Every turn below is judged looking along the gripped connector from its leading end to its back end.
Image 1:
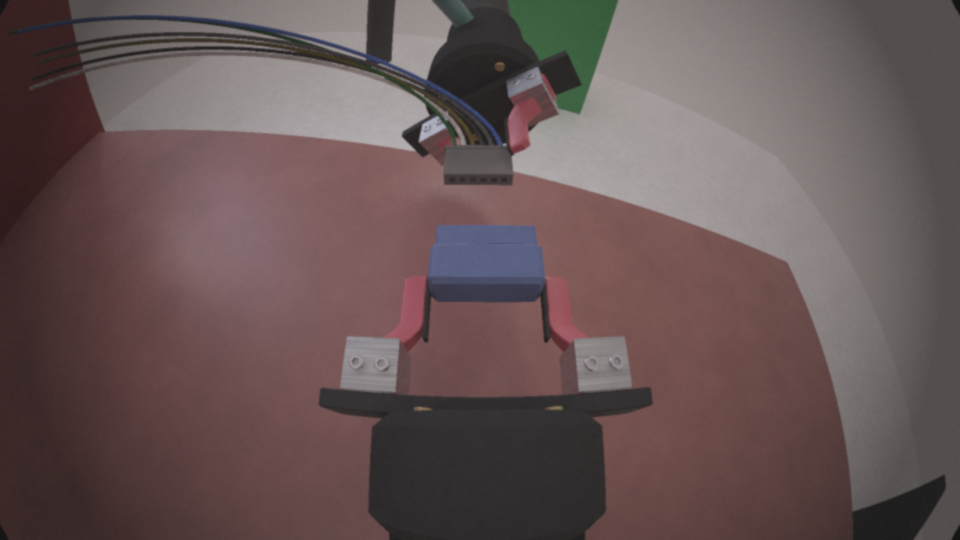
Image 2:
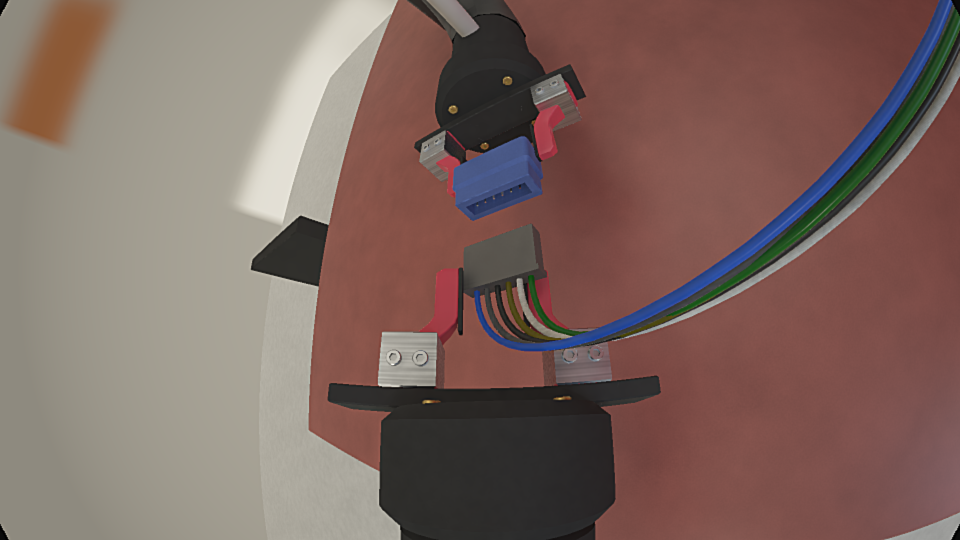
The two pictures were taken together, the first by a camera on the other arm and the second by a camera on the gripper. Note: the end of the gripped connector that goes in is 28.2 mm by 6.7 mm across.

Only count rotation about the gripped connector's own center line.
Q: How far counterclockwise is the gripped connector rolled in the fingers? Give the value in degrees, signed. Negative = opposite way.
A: -32
